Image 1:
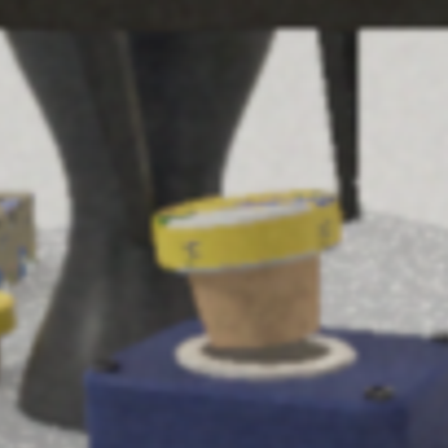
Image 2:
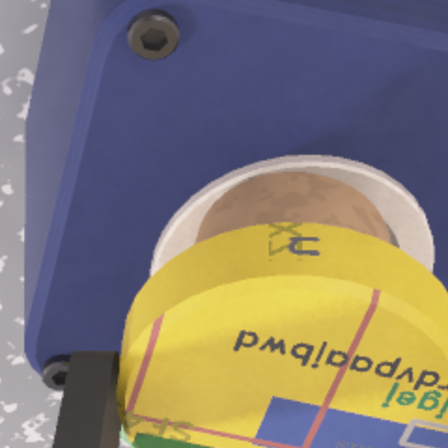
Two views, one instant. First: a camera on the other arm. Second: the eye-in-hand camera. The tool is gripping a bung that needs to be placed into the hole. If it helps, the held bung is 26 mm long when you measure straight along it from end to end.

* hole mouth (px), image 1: (266, 349)
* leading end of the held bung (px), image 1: (265, 333)
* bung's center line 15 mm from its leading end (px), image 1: (253, 260)
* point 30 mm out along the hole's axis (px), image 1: (265, 196)
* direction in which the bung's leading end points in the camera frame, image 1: [0.11, 0.93, 0.36]
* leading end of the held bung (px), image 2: (293, 248)
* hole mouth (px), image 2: (295, 278)
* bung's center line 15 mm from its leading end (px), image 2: (293, 337)
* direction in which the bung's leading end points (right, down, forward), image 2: [0.00, -0.67, 0.74]
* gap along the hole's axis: 2 mm
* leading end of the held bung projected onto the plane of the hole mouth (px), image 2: (290, 238)
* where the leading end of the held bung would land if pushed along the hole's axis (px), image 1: (265, 342)
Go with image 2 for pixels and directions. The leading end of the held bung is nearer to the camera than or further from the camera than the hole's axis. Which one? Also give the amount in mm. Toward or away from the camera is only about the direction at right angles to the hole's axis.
7 mm nearer
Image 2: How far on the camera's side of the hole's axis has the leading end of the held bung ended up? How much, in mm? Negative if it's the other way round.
7
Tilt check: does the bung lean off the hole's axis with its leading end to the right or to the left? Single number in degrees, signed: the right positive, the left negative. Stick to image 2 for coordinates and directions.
8.4
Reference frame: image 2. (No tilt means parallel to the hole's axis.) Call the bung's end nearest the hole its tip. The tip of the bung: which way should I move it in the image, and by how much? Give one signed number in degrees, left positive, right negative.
8.4°
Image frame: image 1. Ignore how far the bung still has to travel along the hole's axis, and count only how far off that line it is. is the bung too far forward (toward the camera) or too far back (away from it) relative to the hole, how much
too far back, 7 mm
